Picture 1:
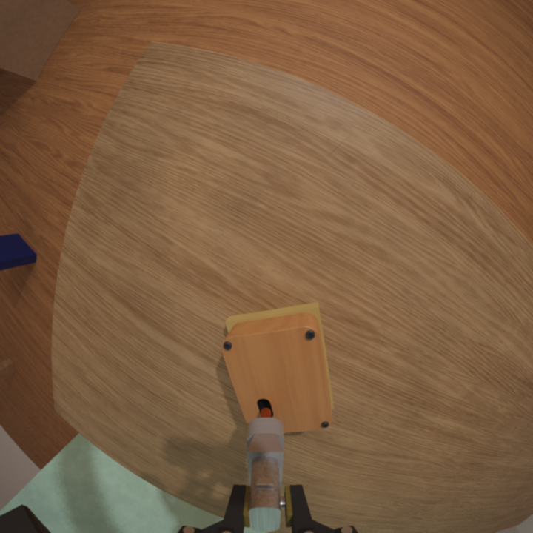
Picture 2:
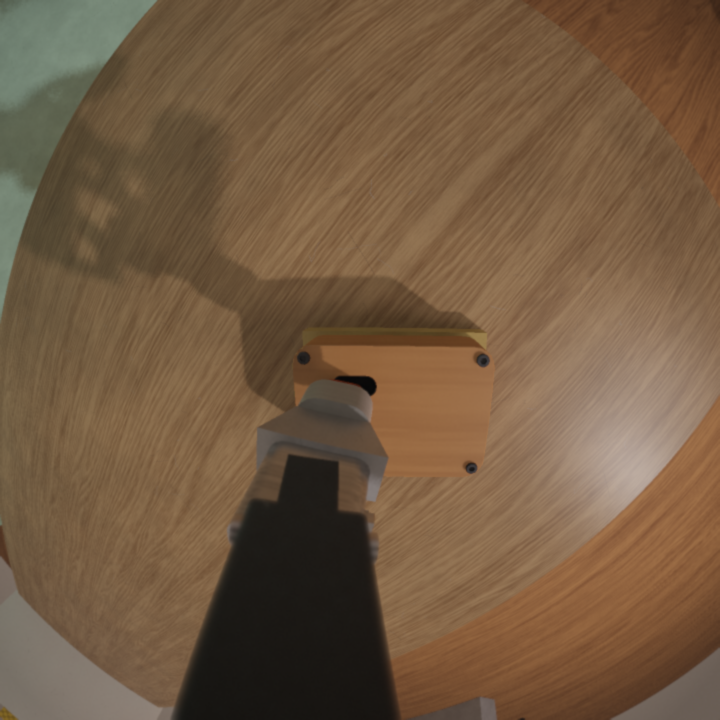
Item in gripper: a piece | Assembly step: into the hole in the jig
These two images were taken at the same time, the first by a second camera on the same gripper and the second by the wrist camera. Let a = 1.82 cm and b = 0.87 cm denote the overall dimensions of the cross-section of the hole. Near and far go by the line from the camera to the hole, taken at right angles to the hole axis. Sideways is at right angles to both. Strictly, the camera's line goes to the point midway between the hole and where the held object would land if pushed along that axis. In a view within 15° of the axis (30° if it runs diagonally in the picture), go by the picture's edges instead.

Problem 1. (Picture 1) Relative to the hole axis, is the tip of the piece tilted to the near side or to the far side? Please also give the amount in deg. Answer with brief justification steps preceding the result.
Tip at (265, 416)
50 mm back along its center line: (265, 472)
If it were straight, that would be at (252, 473)
The difference has a component of 2.7 px to the near side
At about 0.92 px/mm, that's 2.7 / 0.92 = 2.9 mm
Its tail end leans asin(2.9 / 50) = 3° that way, so its tip points to the far side
Final answer: Far side, 3°
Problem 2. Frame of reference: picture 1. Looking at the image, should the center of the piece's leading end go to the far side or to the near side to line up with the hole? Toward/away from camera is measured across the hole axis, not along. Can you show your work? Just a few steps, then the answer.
Picture 1: tip at (265, 416), hole at (265, 408)
Picture 2: tip at (343, 388), hole at (354, 386)
Let g be the gap along the axis, d the offset away from picture 1's camera, and s the offset to the right in picture 1
s ≈ 1.5 mm
In picture 1 it looks 5.1 mm out along the axis: 0.68 g + 0.73 d = 5.1
In picture 2 it looks -3.7 mm across the axis (right is positive): -1.0 d + 0.02 s = -3.7
Solving: g = 3.5 mm, d = 3.7 mm
Final answer: Near side
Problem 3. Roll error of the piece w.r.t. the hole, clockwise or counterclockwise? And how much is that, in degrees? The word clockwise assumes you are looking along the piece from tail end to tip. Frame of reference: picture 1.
Clockwise, 12°
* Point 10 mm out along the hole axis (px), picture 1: (263, 418)
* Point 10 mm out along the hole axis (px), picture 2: (350, 394)
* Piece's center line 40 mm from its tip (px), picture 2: (324, 446)
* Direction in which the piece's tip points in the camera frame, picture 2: [0.10, -0.38, 0.92]
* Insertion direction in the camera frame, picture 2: [0.11, -0.24, 0.96]
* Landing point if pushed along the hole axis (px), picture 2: (344, 386)
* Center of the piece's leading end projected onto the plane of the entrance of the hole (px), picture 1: (266, 412)
